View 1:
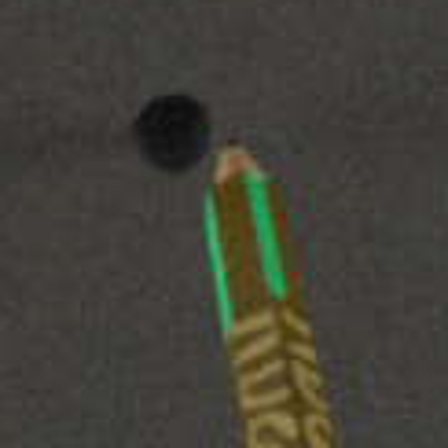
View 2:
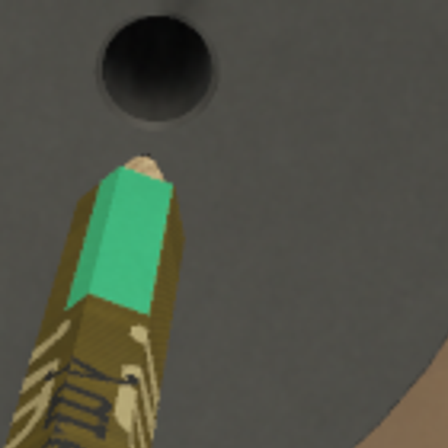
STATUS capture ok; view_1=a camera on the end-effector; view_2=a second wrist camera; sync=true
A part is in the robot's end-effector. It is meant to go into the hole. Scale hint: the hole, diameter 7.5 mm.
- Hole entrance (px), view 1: [173, 136]
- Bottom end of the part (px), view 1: [230, 141]
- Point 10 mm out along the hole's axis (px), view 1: [178, 182]
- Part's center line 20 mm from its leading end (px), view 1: [252, 259]
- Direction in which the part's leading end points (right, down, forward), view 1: [-0.05, -0.68, 0.73]
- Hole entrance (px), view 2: [157, 71]
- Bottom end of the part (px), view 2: [145, 157]
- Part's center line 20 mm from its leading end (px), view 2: [118, 276]
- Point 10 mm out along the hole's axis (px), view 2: [161, 118]
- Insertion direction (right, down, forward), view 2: [-0.01, -0.16, 0.99]
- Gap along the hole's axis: 3 mm
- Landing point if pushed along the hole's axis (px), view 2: [144, 142]
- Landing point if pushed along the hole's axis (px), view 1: [228, 128]
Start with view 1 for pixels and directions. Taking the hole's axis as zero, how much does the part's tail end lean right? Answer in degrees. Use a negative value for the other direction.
1
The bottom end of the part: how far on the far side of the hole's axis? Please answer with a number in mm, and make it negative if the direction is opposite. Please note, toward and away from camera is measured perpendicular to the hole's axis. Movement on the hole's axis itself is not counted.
0
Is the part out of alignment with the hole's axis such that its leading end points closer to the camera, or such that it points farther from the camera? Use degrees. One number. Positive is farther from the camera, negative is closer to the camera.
-6
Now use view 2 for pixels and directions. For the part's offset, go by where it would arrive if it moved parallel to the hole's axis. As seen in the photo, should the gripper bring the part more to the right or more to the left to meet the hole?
It should bring it more to the right.
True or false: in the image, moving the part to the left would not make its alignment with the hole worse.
False
